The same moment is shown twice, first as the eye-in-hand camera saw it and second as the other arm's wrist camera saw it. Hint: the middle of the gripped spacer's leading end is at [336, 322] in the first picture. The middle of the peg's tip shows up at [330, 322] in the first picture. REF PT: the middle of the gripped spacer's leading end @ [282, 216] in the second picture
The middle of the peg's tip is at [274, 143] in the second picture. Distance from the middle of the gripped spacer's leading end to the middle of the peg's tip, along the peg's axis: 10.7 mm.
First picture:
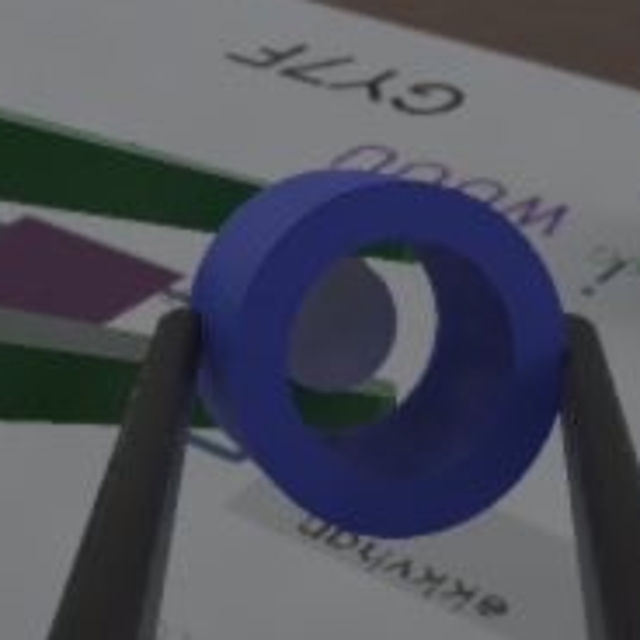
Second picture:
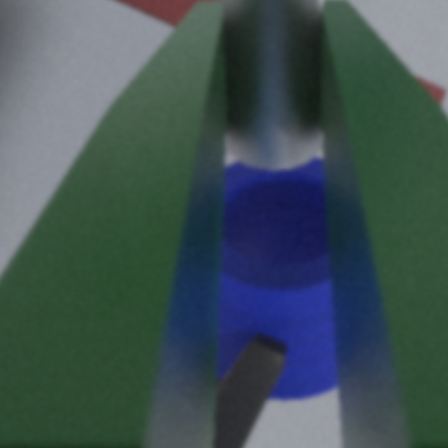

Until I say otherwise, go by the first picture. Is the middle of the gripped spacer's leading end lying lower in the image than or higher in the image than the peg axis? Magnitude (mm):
1.0 mm higher
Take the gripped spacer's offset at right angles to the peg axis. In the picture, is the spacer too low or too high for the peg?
It's too high in the picture.
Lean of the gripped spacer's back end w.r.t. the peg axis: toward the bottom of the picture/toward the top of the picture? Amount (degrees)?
1° down
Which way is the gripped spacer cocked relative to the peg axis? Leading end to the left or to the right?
left
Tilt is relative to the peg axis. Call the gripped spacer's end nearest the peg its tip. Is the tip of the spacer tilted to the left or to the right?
The tip is tilted to the left.
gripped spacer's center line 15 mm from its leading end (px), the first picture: [381, 346]
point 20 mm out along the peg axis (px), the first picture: [348, 348]
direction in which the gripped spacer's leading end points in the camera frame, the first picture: [-0.25, 0.13, 0.96]
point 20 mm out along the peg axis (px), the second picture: [275, 271]
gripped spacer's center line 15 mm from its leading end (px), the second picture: [284, 295]
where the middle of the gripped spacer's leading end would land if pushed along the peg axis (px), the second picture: [282, 144]
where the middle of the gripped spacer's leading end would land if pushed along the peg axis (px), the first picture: [327, 309]
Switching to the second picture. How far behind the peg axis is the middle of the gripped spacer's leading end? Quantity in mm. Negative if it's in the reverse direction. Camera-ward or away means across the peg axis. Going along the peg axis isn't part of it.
-0.4
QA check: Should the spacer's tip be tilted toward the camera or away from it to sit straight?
The tip should be tilted 9° away from the camera.
